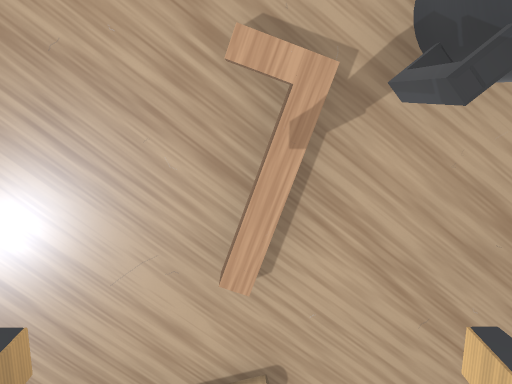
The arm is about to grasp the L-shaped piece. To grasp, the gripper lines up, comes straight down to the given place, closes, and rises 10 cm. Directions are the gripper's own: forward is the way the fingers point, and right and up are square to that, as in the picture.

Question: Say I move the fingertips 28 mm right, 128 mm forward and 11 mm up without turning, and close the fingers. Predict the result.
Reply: It's held firmly, and lifts cleanly.
